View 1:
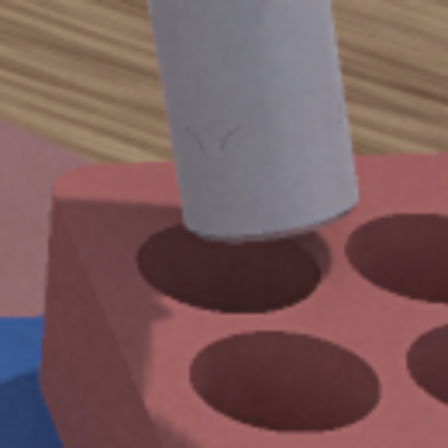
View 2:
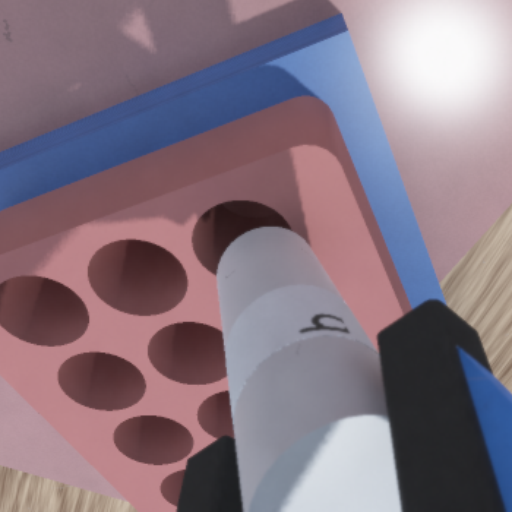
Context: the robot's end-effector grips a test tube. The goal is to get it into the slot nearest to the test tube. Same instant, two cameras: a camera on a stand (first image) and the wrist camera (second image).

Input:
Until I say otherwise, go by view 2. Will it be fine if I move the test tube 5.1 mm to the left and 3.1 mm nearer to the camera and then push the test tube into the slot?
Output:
Not yet. Swing the test tube's back end 10° to the left and 18° further from the camera, pivoting on its tip. Then make that move, and push it straight in.
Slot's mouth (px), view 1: (228, 266)
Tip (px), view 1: (272, 218)
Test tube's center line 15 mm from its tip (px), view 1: (251, 79)
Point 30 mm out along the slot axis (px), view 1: (255, 5)
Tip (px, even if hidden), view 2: (267, 272)
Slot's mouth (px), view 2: (243, 243)
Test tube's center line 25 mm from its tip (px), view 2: (293, 344)
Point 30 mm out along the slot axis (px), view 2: (221, 376)
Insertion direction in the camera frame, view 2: [-0.02, -0.47, 0.88]
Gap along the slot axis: 3.9 mm
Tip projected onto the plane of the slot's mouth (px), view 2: (268, 259)
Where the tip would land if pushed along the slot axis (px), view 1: (269, 251)

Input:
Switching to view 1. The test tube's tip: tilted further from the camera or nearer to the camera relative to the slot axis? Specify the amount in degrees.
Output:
14° nearer
